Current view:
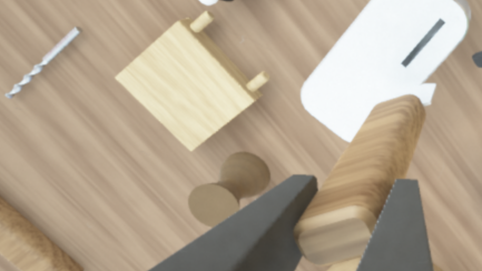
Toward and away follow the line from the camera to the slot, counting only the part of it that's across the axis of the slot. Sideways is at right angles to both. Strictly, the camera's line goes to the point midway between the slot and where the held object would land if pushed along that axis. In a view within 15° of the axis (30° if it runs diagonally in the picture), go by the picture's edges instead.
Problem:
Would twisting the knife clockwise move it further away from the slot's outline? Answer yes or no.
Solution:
Yes
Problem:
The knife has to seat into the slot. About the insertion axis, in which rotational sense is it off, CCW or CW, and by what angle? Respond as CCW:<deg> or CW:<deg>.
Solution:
CW:30
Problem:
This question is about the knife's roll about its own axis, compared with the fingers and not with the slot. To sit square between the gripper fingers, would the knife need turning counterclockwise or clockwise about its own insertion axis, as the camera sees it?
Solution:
Clockwise
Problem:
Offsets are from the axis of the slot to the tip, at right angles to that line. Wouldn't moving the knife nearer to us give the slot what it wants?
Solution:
Yes
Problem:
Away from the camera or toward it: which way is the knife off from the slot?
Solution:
away
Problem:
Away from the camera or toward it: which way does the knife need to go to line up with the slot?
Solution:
toward
